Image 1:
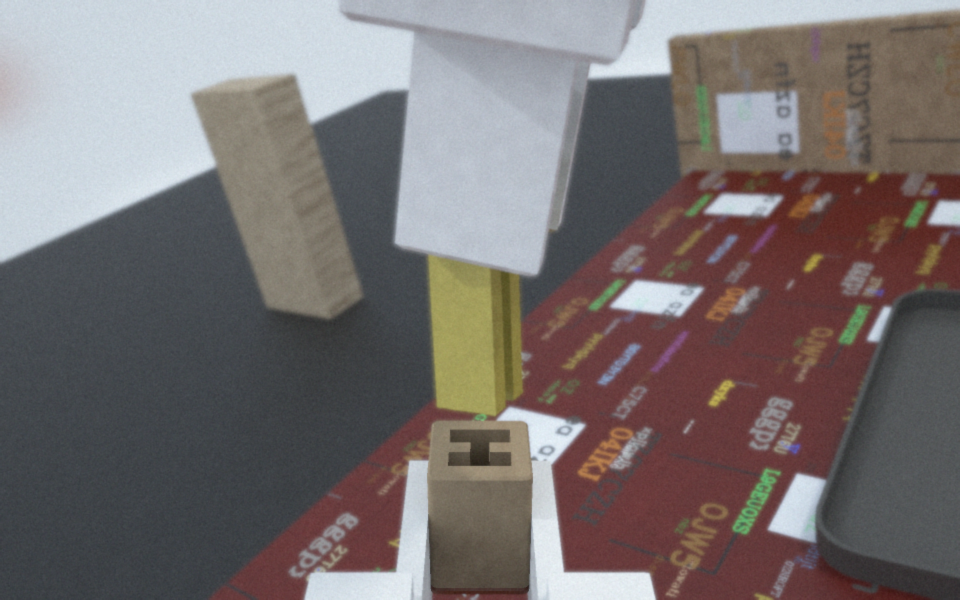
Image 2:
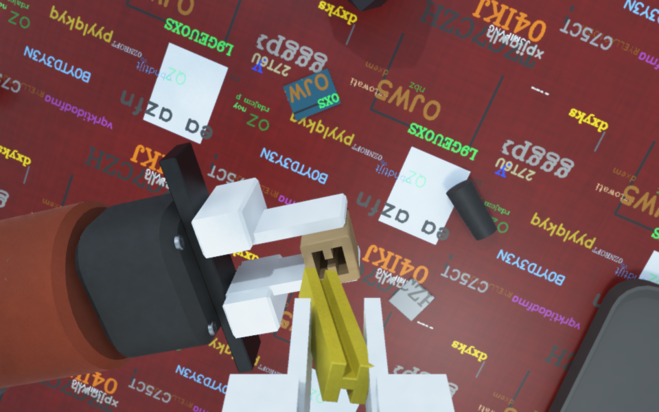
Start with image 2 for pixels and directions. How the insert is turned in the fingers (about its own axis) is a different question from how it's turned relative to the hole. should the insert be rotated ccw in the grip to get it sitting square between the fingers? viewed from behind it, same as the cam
yes

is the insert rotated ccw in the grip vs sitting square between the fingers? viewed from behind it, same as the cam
no

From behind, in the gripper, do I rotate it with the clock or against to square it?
against

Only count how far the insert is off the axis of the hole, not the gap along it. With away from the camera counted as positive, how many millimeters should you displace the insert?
-1 mm

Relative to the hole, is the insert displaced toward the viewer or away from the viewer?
Away from the viewer

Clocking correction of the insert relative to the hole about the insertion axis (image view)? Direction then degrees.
CCW 26.0 deg

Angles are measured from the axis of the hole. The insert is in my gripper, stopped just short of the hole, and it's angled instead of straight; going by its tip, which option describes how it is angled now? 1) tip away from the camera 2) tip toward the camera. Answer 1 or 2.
1

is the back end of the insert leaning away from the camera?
no

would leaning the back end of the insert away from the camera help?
yes

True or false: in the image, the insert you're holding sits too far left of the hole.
True

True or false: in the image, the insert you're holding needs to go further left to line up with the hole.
False

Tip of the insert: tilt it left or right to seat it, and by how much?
Right by 9.2°

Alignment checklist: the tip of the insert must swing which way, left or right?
right

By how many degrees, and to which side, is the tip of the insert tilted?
9.2° to the left
